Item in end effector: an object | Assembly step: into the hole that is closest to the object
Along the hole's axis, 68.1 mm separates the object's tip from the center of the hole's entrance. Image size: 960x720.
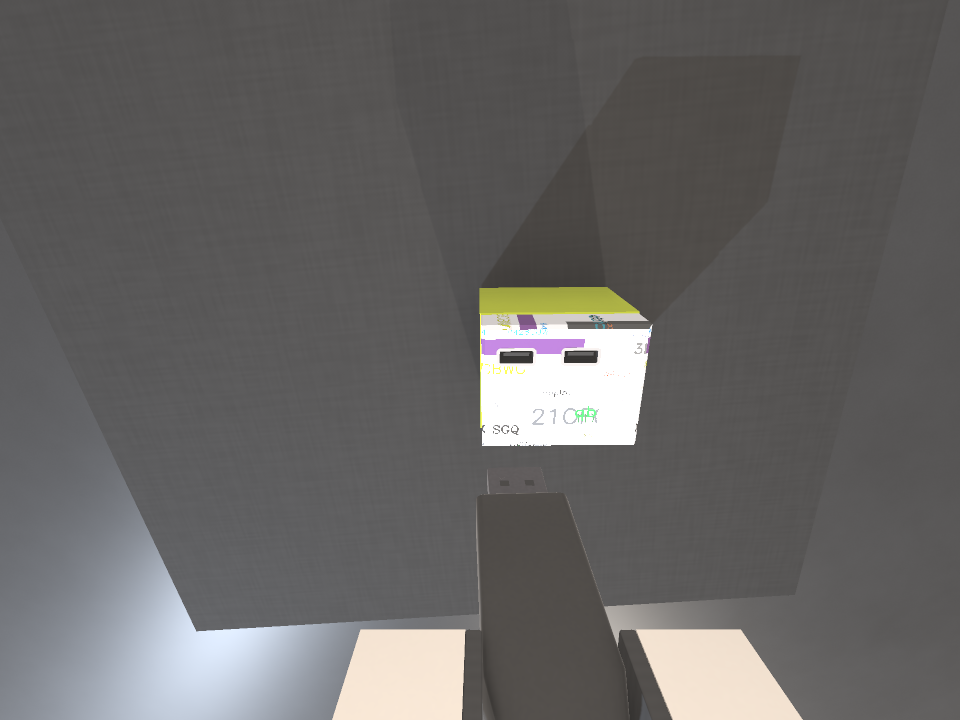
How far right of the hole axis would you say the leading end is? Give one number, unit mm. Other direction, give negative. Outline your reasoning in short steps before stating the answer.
Leading end at (513, 475), hole at (516, 357)
Gap along the axis ≈ 68.1 mm
Pushed straight in, it lands at (500, 362)
Its miss has a component of 16.9 px left
Scale that way ≈ 2.69 px/mm
Offset = 16.9 / 2.69 = 6.3 mm
Answer: -6.3
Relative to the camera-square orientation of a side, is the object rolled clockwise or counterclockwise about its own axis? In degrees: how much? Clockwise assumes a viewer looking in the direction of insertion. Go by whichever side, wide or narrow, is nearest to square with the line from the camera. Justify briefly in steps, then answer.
Across its leading end, its midline runs from (487, 475) to (540, 474)
Square to the camera, that would run from (487, 479) to (540, 470)
So it's rolled about 10° clockwise
Answer: clockwise, 10 deg
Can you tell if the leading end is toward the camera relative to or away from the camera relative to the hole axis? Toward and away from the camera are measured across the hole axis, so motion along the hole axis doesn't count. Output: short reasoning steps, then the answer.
Leading end at (513, 475), hole at (516, 357)
Gap along the axis ≈ 68.1 mm
Pushed straight in, it lands at (500, 362)
Its miss has a component of 1.9 px away from the camera
Scale that way ≈ 2.49 px/mm
Offset = 1.9 / 2.49 = 0.8 mm
Answer: away
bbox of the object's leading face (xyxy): [486, 466, 540, 483]
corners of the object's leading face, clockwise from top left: (487, 467), (540, 466), (539, 482), (486, 483)
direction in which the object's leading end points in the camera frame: [-0.04, -0.37, 0.93]
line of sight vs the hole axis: 22 deg
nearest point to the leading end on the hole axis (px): (540, 468)
